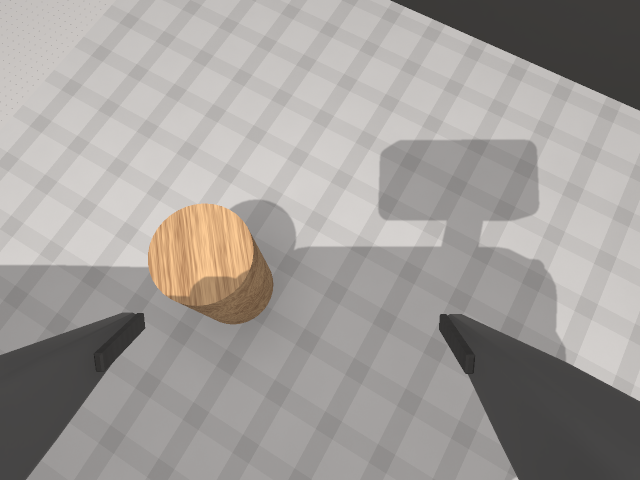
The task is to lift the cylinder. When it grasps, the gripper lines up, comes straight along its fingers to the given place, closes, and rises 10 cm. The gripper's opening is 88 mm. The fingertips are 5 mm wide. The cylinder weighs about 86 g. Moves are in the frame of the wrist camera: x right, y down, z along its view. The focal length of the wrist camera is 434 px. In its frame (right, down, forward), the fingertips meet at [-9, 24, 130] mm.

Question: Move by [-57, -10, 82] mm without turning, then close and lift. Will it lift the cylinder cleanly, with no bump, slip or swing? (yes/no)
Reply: yes

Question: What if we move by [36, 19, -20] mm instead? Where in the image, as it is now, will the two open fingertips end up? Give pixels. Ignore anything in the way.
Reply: [254, 409] and [603, 411]

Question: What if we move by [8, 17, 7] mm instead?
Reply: [178, 371] and [456, 372]

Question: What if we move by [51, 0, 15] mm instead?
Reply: [316, 312] and [580, 313]

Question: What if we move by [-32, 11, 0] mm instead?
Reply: [40, 356] and [333, 358]
